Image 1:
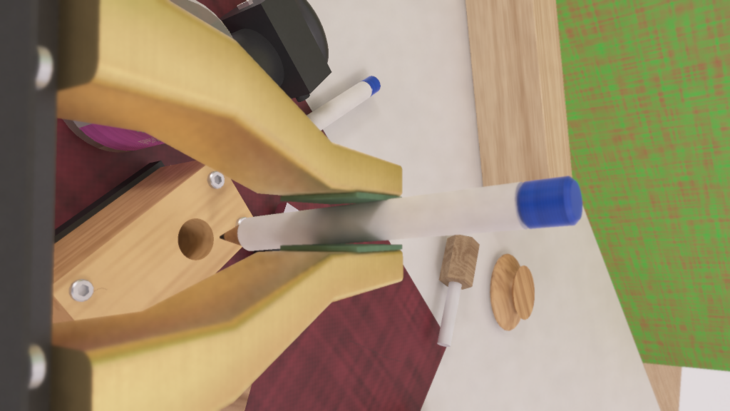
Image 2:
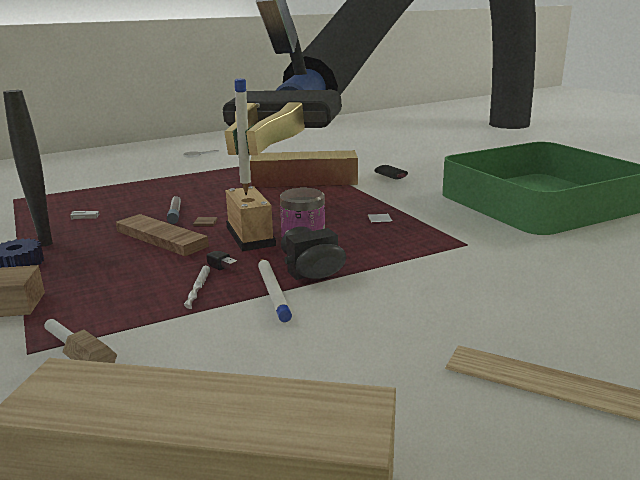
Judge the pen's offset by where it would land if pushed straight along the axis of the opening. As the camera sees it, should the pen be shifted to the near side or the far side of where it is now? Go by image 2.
the far side

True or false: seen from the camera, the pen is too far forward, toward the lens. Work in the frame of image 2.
True

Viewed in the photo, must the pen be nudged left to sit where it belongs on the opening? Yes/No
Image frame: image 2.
No

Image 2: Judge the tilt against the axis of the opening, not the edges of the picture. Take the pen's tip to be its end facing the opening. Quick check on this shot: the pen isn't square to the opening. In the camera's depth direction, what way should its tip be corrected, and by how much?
Toward the camera, 3°
